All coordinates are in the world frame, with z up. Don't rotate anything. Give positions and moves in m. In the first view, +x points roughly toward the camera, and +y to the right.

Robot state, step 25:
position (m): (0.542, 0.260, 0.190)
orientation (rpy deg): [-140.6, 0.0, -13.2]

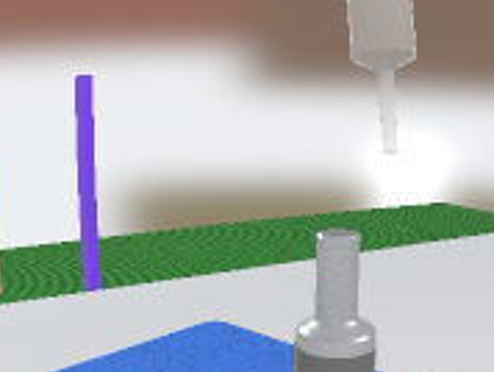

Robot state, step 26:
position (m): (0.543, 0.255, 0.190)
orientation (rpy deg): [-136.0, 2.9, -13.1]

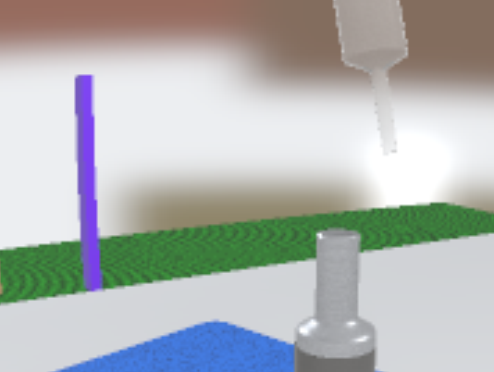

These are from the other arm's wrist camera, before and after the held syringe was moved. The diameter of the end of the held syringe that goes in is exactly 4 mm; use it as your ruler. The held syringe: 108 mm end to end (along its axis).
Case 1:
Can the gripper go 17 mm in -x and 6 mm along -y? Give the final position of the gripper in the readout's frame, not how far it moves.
(0.526, 0.249, 0.190)
